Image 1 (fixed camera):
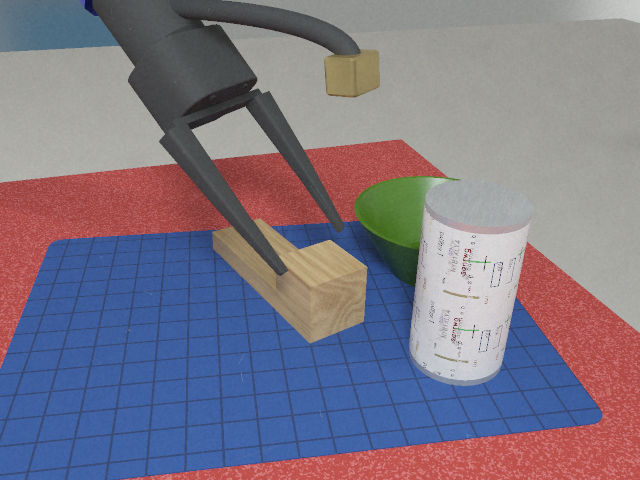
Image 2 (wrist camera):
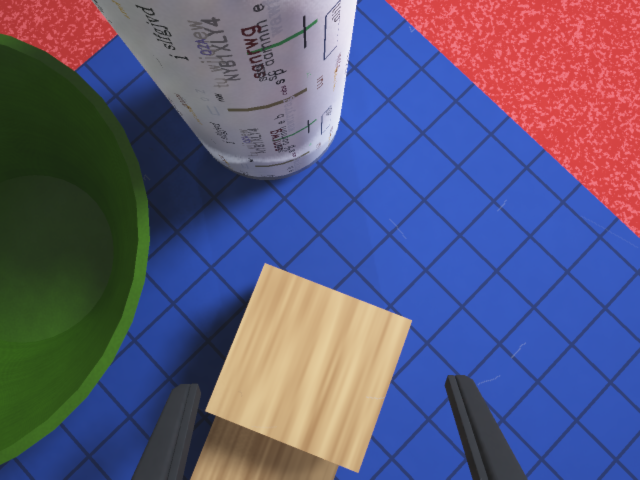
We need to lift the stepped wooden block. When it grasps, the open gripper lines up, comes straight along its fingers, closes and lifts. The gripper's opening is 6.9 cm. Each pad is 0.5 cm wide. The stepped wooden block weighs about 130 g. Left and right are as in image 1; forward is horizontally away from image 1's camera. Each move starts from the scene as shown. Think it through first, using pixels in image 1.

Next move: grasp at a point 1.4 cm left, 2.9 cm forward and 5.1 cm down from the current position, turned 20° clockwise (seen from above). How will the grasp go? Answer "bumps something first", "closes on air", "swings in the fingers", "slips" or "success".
Open fingertips: [260, 300] and [331, 273]
Their height above the table: 0.9 cm
Way in: clear.
The fingers overlap it by 1.5 cm from their tips.
Width at the pads: 4.9 cm
Once gripped, the pads press on it head-on.
Weight: about 130 g
Center of mass: [294, 275]
The pads can hold that.
Answer: success

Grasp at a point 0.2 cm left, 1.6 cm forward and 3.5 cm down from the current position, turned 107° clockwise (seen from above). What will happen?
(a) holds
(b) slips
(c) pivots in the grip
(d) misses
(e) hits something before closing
Open fingertips: [285, 260] and [340, 299]
Their height above the table: 2.4 cm
Way in: a finger hits the stepped wooden block at [361, 266].
Answer: e

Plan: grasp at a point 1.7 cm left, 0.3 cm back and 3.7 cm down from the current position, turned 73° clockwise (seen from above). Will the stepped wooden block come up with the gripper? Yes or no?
Open fingertips: [248, 287] and [335, 303]
Their height above the table: 2.3 cm
Way in: a finger hits the stepped wooden block at [347, 252].
Answer: No

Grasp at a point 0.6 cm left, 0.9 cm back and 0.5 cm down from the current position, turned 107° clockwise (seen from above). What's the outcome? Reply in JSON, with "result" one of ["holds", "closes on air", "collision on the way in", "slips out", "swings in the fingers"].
Open fingertips: [277, 243] and [336, 283]
Their height above the table: 5.5 cm
Way in: clear.
Between the pads: nothing. They close 0.6 cm short of it.
Answer: {"result": "closes on air"}

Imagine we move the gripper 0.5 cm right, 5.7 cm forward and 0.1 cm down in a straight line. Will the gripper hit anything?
Path of the gripper's tip: [314, 250] to [320, 216]
Height above the table: 6.0 cm to 5.9 cm
Nothing is in the way.
Answer: No.
